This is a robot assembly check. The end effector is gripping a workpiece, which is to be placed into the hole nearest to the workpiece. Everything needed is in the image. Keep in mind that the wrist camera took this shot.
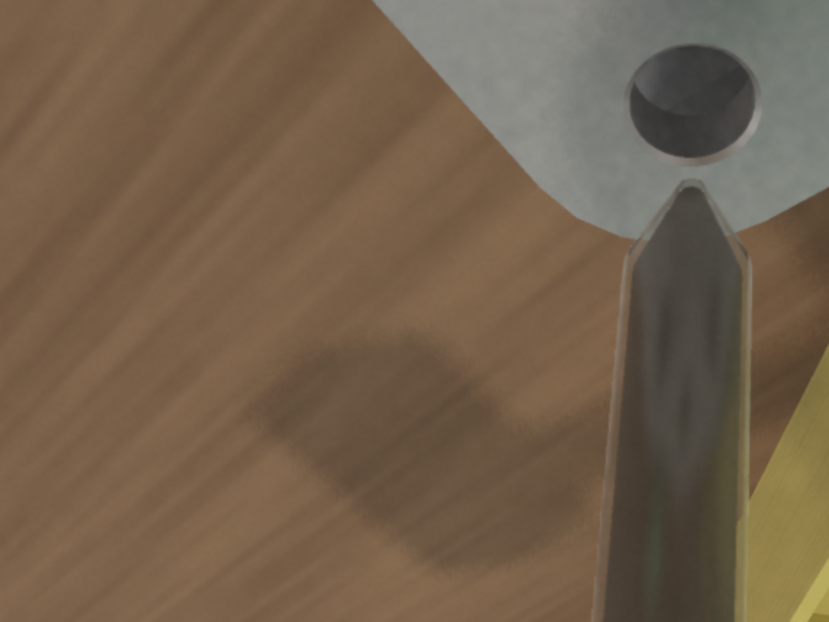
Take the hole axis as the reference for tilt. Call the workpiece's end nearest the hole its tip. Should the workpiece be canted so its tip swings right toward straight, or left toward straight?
Left

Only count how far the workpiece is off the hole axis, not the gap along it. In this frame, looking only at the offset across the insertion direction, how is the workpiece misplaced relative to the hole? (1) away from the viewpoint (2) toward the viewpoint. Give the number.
1

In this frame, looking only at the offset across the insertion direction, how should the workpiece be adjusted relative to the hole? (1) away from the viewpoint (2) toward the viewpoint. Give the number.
2

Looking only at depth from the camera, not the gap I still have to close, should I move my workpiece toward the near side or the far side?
Toward the near side.

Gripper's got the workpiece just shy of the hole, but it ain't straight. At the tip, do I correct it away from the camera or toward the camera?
Away

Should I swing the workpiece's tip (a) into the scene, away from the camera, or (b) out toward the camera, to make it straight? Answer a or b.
a
